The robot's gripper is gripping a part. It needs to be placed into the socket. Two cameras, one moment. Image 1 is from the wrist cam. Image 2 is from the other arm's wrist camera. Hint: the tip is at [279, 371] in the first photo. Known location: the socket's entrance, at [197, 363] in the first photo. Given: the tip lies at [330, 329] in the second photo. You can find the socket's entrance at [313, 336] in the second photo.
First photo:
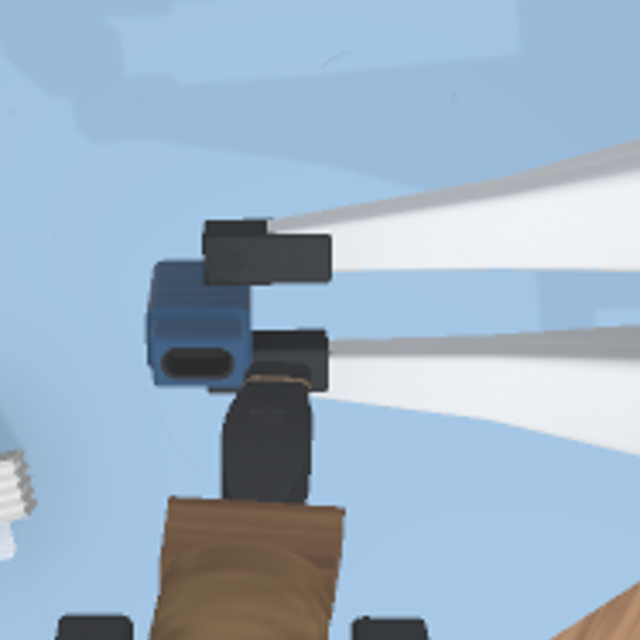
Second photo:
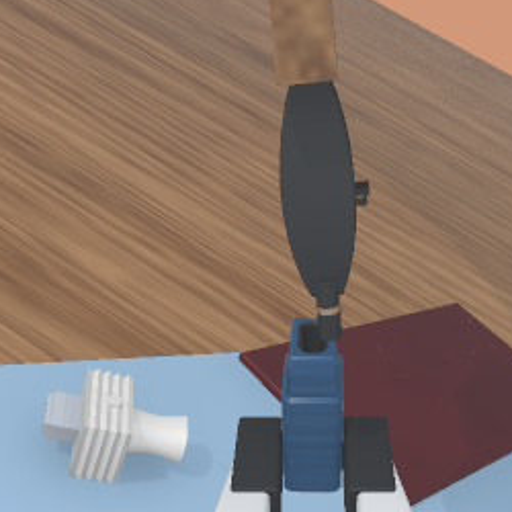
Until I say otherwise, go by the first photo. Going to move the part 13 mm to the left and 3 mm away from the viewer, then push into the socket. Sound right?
No. Tilt the part's tail end 6° to the right and 5° toward the viewer, pivoting on its tip. Then make that move, and push it straight in.
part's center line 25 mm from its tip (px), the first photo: [265, 467]
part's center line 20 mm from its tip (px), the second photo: [320, 204]
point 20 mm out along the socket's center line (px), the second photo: [314, 230]
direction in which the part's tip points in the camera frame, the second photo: [0.09, 0.87, 0.48]
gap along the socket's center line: 9 mm
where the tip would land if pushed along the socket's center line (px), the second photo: [329, 375]
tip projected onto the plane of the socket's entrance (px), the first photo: [278, 347]
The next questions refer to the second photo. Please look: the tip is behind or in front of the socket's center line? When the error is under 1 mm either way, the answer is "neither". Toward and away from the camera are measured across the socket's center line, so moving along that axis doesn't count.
in front
